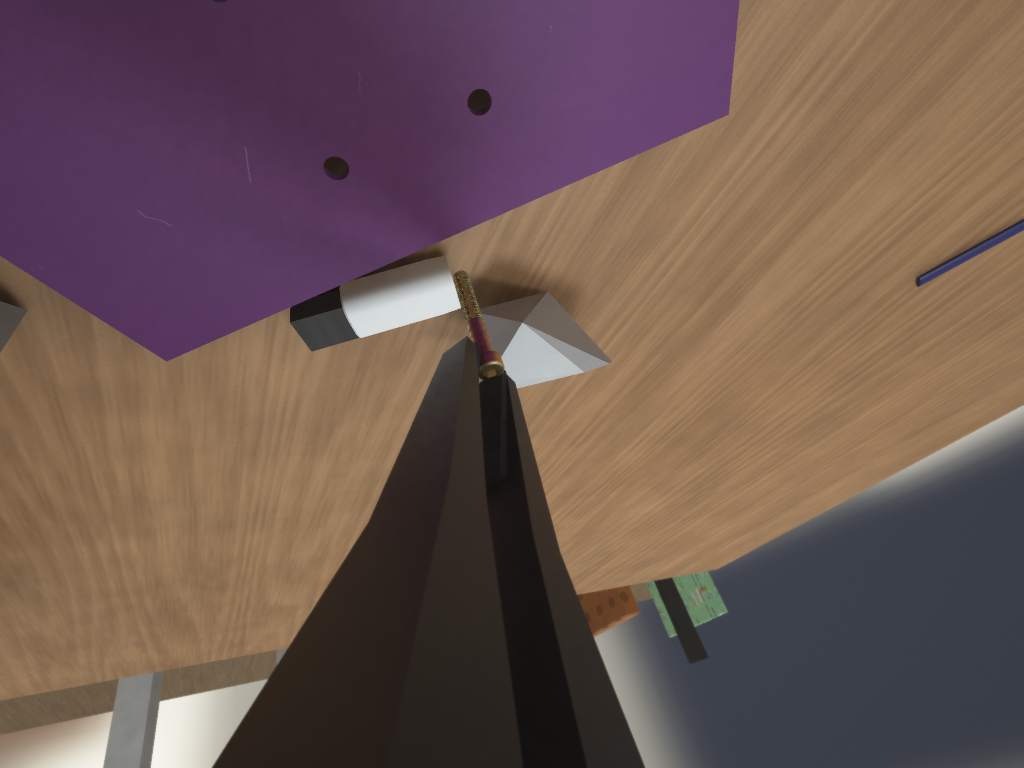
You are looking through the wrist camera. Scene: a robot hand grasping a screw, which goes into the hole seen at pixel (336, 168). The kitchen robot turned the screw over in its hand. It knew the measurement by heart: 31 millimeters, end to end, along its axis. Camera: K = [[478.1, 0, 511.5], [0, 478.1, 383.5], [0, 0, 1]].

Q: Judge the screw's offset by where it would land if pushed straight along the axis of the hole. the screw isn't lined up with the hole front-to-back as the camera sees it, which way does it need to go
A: forward, toward the camera

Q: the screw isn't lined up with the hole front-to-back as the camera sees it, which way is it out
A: back, away from the camera

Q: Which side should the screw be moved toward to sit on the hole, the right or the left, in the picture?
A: left

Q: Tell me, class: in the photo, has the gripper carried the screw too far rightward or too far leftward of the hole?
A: It has carried it too far rightward.
